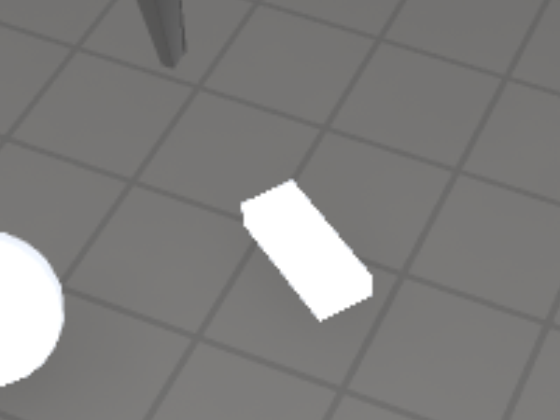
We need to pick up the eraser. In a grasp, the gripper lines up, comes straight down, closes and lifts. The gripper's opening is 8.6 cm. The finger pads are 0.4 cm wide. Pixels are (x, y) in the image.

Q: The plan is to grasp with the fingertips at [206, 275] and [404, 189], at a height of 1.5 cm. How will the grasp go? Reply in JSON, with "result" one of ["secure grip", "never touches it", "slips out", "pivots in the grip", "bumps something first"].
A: {"result": "never touches it"}
